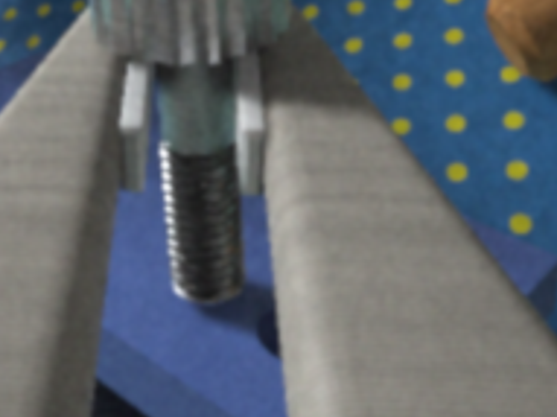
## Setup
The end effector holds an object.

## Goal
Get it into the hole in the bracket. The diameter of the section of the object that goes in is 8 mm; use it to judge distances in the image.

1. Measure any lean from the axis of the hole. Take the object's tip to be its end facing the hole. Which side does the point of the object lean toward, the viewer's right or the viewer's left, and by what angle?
The viewer's right, 4°
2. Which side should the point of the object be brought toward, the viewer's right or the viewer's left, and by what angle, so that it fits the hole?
The viewer's left, 4°
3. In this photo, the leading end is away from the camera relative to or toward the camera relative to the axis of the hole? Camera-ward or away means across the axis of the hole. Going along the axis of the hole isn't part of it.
away
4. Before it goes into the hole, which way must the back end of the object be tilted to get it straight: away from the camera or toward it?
The back end must be tilted 3° away from the camera.
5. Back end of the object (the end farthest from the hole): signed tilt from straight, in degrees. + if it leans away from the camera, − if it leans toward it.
-3°
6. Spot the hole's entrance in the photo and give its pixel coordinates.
[300, 334]
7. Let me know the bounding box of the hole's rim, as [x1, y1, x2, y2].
[255, 305, 345, 365]
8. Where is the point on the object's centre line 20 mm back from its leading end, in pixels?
[197, 112]
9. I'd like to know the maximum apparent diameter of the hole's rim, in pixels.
91
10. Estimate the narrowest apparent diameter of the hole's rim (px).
59
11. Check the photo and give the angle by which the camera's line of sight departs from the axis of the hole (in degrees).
52
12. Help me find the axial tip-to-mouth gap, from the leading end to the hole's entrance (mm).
1.4
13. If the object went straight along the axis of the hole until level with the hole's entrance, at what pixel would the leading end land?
[208, 293]
